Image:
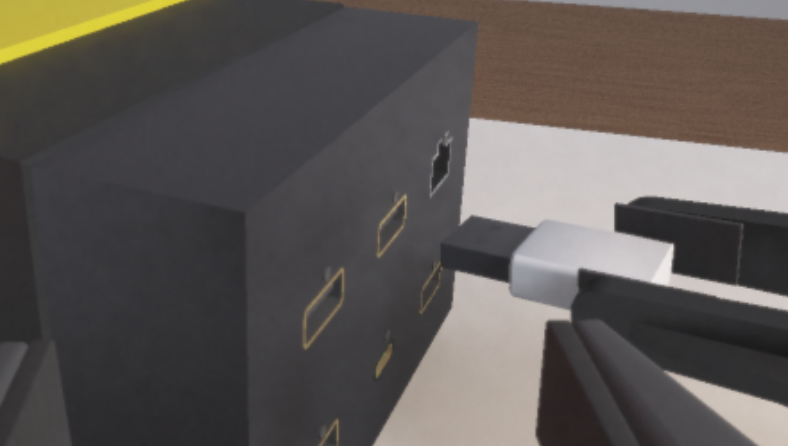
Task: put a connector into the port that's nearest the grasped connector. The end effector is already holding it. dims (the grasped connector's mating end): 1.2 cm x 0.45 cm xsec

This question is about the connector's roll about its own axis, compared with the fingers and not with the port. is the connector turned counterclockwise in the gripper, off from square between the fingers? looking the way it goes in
no
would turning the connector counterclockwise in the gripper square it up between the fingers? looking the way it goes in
yes
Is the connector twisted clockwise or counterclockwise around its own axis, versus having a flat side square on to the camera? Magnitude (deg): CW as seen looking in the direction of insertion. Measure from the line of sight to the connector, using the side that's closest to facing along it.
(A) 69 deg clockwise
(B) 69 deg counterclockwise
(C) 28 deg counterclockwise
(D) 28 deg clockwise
C
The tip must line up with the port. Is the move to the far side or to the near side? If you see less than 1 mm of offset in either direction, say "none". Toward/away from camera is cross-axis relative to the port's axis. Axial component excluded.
none
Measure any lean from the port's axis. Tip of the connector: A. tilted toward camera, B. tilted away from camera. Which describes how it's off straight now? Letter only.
B
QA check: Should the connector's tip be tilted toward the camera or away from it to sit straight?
The tip should be tilted 10° toward the camera.
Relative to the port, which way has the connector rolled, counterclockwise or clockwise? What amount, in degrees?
0 deg
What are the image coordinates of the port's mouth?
(392, 225)
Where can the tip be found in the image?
(455, 240)
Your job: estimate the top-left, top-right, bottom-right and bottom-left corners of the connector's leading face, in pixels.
(439, 242), (470, 214), (470, 238), (439, 267)
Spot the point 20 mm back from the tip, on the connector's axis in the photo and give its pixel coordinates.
(578, 267)
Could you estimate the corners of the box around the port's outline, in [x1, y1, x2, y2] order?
[378, 197, 405, 255]
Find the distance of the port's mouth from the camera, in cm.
14.5 cm
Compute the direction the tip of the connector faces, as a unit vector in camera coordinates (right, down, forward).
[-0.84, -0.16, 0.53]
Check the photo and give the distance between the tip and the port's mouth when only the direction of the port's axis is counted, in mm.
11 mm
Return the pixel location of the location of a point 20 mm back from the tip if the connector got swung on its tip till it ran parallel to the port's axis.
(582, 267)
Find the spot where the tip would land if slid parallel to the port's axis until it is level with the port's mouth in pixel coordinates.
(392, 226)
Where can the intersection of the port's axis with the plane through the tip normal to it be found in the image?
(455, 238)
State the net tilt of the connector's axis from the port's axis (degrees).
10 deg
